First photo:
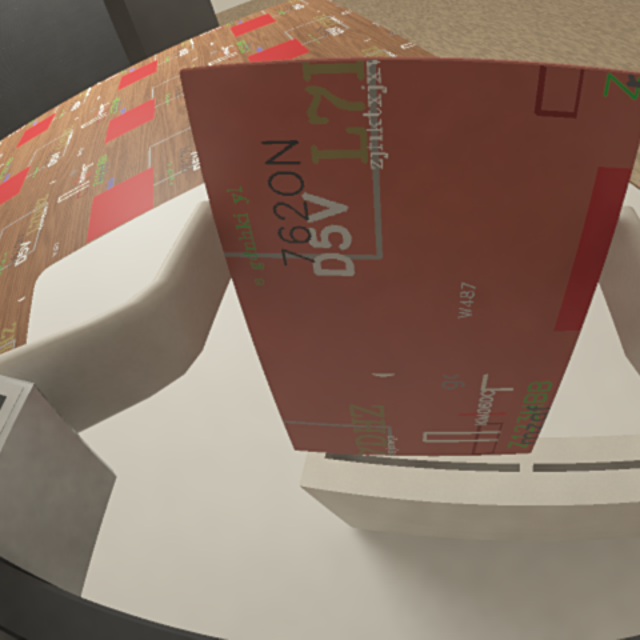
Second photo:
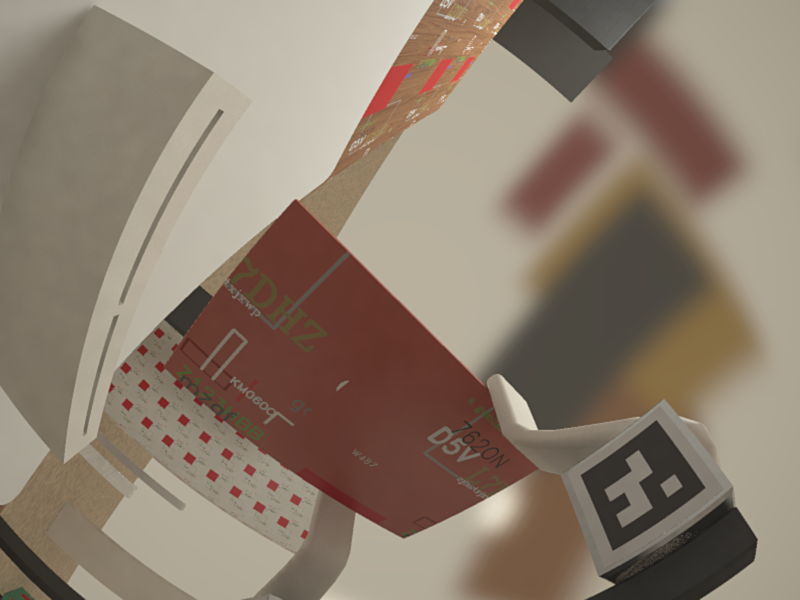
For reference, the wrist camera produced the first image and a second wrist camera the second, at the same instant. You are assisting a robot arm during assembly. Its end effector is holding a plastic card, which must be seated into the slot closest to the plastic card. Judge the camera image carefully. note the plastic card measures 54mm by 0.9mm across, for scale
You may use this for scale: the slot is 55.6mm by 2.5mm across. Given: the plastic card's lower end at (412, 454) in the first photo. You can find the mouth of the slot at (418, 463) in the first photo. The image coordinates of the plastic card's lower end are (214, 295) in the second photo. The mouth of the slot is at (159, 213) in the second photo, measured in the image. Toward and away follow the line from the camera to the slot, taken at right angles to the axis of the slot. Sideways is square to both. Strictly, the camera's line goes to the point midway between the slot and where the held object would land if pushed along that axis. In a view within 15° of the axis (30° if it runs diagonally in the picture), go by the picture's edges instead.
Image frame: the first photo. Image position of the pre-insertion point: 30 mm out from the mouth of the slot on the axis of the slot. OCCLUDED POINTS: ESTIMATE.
(398, 420)
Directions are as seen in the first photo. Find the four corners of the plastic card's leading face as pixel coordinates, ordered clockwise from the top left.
(301, 448), (524, 450), (524, 454), (300, 451)
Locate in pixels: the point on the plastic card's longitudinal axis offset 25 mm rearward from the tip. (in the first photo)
(413, 395)
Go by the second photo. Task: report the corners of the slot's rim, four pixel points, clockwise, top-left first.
(219, 108), (224, 111), (123, 304), (117, 306)
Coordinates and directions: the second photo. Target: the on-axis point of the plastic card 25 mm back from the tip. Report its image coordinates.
(301, 376)
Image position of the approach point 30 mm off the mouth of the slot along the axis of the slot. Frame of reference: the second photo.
(250, 290)
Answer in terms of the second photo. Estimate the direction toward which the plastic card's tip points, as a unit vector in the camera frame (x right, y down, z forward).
[-0.69, -0.68, -0.26]
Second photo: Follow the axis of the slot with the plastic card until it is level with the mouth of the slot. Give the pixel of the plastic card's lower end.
(137, 226)
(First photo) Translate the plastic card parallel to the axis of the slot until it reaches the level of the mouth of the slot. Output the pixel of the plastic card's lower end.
(428, 486)
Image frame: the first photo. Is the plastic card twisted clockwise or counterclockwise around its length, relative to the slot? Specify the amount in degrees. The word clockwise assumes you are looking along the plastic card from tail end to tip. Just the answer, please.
8° counterclockwise
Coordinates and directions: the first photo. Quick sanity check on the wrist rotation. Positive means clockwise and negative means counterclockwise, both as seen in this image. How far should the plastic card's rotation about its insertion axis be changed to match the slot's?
8°
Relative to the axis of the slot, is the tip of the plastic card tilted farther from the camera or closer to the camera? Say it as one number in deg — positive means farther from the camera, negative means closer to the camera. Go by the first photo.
-2
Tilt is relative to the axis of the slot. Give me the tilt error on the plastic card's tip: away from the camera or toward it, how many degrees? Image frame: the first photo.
Toward the camera, 2°
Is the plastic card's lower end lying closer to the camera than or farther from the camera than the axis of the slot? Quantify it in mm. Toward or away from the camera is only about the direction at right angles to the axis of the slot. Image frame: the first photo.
7 mm closer
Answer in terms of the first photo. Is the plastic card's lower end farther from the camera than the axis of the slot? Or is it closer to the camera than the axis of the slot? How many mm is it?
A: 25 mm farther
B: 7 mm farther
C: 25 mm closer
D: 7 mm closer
D
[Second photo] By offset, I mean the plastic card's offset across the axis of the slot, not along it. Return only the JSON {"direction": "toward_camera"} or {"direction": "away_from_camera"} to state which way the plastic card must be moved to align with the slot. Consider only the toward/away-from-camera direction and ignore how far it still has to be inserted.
{"direction": "away_from_camera"}
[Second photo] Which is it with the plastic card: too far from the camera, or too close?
Too close to the camera, 4 mm.
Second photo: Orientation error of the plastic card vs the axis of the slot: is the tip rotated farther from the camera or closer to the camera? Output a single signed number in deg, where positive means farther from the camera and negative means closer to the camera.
-10
